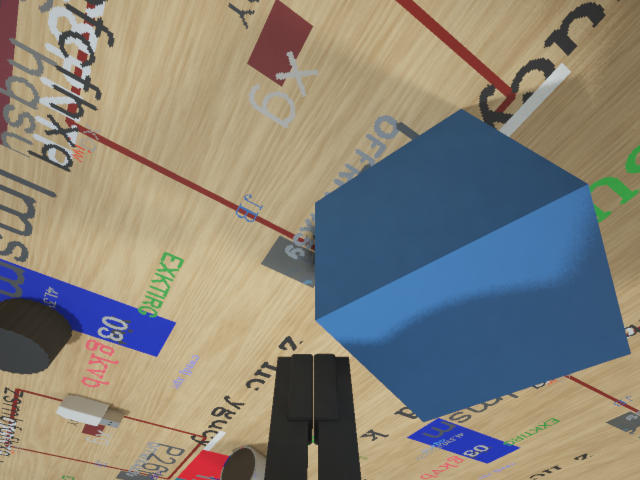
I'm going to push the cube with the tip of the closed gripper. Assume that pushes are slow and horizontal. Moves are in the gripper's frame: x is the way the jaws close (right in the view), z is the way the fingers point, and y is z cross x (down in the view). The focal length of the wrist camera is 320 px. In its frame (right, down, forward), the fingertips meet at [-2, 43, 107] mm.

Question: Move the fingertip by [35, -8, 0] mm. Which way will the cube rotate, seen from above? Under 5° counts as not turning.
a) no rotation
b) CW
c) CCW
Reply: c

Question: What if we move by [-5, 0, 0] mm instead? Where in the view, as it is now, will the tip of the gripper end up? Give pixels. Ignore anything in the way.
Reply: [297, 367]

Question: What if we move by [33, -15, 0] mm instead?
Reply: [418, 338]

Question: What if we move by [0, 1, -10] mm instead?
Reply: [313, 398]

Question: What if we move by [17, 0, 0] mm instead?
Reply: [363, 367]
